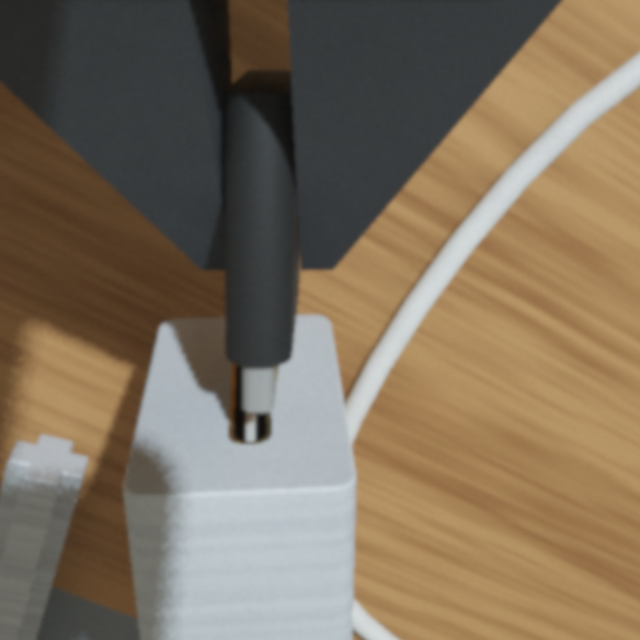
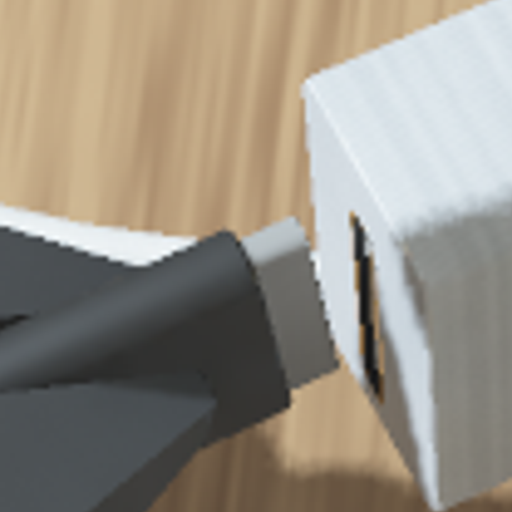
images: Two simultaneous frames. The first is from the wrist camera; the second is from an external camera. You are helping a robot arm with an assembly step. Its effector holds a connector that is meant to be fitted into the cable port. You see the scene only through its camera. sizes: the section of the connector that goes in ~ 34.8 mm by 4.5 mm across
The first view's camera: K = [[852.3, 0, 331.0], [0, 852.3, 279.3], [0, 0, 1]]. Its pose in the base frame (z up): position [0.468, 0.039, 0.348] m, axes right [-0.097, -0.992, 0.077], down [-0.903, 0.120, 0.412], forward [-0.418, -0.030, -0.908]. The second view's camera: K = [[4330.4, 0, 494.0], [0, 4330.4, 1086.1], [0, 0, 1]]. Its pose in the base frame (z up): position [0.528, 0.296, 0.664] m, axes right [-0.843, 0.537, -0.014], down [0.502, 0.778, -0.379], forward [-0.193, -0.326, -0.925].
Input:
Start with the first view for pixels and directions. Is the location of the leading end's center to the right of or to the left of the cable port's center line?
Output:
Right
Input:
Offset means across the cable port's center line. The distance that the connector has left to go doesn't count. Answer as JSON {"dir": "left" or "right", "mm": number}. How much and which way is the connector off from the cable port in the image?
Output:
{"dir": "right", "mm": 2.5}
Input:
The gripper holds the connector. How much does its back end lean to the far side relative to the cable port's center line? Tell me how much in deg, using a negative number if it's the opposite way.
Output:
6
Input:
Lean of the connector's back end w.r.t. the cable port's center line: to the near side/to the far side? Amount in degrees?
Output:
Far side, 6 degrees
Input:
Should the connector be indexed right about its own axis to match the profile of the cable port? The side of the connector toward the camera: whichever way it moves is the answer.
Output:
Yes
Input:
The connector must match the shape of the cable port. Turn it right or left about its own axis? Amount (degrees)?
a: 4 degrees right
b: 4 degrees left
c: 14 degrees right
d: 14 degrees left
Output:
a
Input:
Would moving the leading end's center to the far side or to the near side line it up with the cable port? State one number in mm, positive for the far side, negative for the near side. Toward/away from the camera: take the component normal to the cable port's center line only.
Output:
3.6
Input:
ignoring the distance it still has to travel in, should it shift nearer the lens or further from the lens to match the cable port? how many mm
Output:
further from the lens, 3.6 mm
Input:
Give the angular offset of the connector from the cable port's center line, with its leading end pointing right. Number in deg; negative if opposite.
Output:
-2
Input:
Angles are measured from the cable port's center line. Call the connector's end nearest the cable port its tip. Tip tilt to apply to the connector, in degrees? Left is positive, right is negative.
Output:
-2°
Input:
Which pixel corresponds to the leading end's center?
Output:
[265, 363]
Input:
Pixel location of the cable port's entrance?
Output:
[250, 379]
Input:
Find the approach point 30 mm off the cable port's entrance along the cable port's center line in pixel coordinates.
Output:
[244, 208]
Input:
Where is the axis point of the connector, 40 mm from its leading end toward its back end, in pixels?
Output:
[268, 109]
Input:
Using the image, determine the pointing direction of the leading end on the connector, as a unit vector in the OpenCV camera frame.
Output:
[-0.03, 0.95, 0.32]
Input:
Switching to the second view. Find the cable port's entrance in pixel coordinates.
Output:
[367, 310]
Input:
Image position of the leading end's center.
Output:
[318, 293]
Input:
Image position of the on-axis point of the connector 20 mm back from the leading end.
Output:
[163, 364]
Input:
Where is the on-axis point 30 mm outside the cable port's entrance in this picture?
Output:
[137, 410]
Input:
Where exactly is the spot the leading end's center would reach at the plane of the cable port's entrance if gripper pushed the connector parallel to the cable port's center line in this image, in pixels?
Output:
[357, 277]
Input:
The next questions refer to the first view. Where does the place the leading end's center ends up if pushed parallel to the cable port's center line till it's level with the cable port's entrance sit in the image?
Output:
[266, 390]
